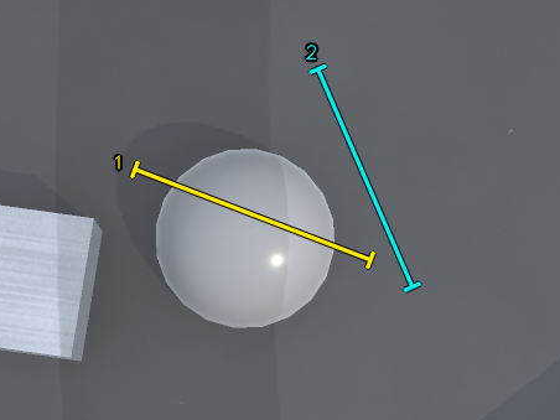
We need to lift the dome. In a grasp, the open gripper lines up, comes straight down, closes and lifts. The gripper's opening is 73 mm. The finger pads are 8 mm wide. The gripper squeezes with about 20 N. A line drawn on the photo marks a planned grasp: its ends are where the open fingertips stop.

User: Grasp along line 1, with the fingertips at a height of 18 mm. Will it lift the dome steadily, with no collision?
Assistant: No
